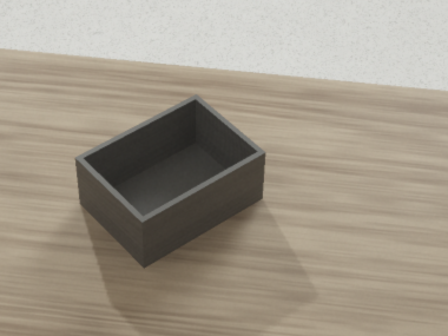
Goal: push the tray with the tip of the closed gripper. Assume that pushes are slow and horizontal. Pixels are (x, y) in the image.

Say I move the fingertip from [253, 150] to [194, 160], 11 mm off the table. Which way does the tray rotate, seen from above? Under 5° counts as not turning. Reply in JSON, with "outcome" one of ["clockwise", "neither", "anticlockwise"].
{"outcome": "anticlockwise"}
